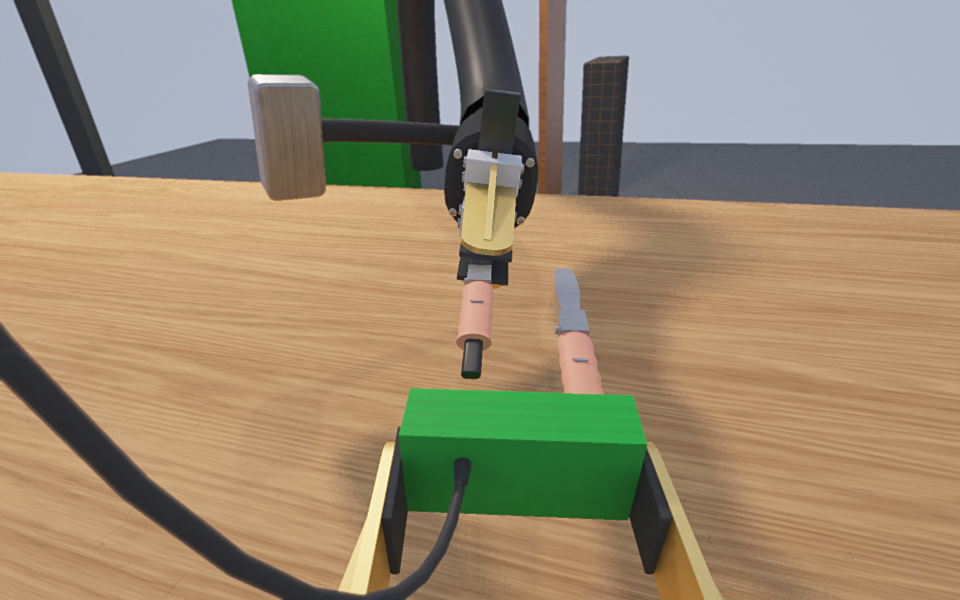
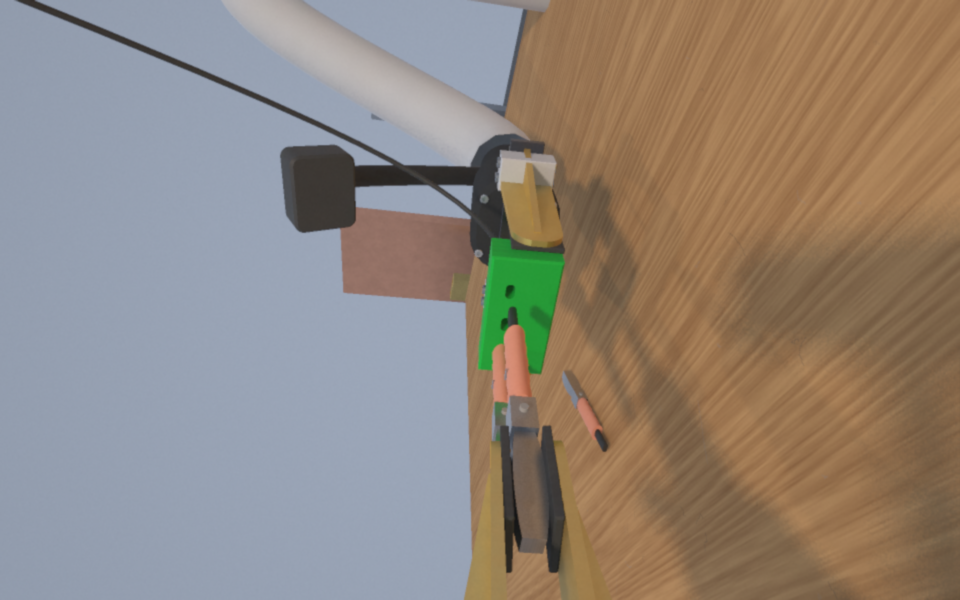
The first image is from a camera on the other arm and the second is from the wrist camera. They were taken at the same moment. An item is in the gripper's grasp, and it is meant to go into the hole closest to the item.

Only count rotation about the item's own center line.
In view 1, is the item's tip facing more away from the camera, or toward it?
Toward
